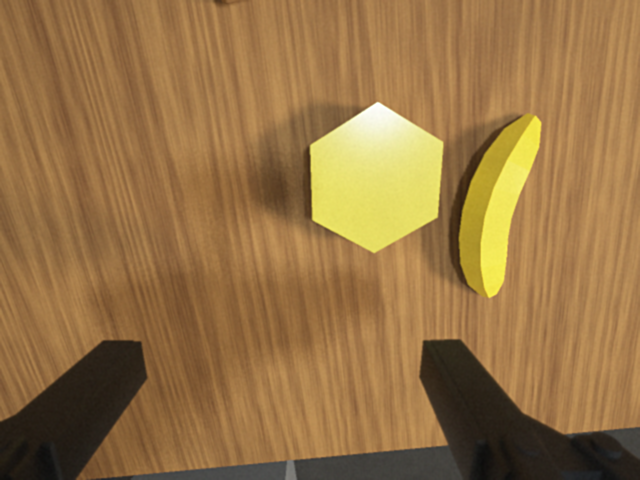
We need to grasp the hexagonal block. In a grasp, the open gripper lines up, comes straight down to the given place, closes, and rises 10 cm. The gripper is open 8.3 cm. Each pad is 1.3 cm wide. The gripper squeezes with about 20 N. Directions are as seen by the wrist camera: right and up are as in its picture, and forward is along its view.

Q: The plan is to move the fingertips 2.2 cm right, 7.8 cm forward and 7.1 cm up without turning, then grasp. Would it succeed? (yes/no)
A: no

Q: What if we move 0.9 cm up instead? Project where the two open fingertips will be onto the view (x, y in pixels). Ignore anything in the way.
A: (145, 328) and (420, 327)

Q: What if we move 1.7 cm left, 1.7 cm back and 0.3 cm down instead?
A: (44, 394) and (373, 393)

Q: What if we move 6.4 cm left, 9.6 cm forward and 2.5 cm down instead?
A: (119, 345) and (262, 344)

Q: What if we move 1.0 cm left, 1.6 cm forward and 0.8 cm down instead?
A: (140, 366) and (378, 365)

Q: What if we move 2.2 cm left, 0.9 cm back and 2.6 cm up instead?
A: (46, 274) and (349, 274)

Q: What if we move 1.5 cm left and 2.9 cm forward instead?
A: (144, 332) and (358, 332)

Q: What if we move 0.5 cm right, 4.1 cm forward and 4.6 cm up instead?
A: (207, 217) and (404, 217)

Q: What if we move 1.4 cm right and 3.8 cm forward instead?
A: (226, 327) and (427, 326)
